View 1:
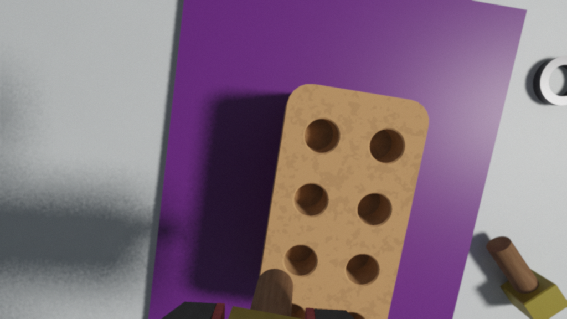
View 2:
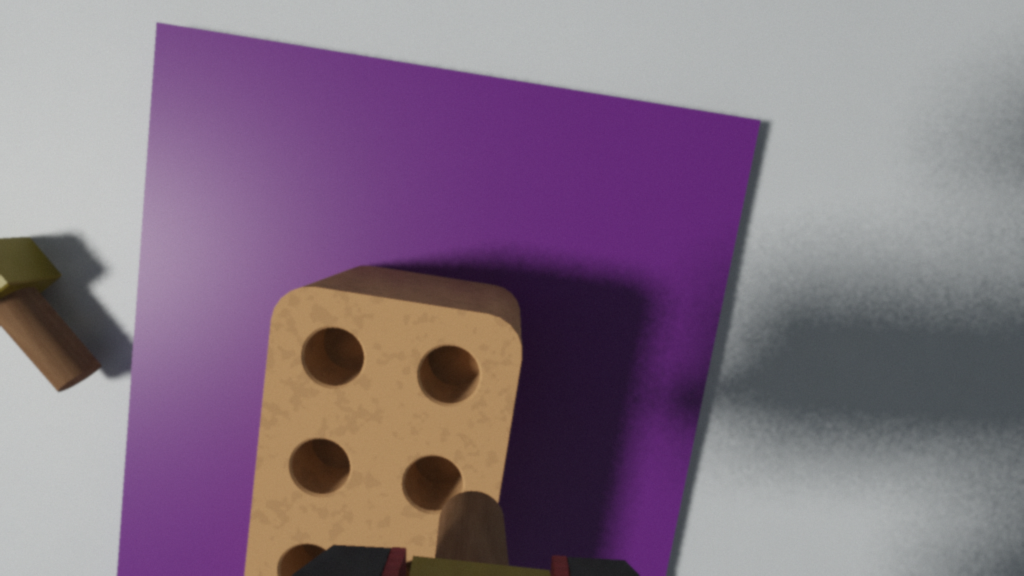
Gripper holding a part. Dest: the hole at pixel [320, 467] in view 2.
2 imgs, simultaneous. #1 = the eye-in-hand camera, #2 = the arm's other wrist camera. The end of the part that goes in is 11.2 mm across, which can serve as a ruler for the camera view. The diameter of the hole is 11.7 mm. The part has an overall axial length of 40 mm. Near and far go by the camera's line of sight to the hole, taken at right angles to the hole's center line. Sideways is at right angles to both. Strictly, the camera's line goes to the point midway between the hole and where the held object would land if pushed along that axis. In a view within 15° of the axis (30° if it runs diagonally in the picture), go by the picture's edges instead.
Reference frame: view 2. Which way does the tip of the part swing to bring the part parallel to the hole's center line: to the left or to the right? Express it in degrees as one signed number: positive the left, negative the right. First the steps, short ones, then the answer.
Tip at (471, 521)
10 mm back along its center line: (471, 554)
If it were straight, that would be at (466, 555)
The difference has a component of 3.8 px to the right
At about 6.38 px/mm, that's 3.8 / 6.38 = 0.6 mm
Its rear end leans asin(0.6 / 10) = 3° that way, so its tip points to the left
Final answer: -3

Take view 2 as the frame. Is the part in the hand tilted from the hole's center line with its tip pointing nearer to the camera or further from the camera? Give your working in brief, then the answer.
If it were straight, the part would be seen about 30° from end-on
It's seen about 28° from end-on
Its rear end leans 30 - 28 = 2° nearer to the camera, so its tip points further from the camera
Final answer: Further

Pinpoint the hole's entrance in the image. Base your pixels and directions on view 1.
(362, 270)

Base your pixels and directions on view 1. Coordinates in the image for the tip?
(275, 285)

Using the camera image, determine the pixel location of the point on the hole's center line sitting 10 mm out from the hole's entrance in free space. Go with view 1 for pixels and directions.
(369, 284)

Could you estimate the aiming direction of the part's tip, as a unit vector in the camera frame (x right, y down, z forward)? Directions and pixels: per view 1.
[0.07, -0.15, 0.99]

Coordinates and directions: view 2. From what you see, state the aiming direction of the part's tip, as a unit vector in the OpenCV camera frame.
[-0.07, -0.11, 0.99]

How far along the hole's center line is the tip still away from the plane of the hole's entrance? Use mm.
15.5 mm

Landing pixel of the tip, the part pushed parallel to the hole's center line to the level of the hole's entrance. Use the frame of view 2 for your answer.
(477, 480)

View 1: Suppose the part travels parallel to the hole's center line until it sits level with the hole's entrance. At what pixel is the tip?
(275, 263)

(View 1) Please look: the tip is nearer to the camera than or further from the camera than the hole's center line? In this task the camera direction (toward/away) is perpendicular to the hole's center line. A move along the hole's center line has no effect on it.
Nearer

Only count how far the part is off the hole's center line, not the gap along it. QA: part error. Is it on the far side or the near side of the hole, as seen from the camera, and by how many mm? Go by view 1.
Near side, 10.4 mm
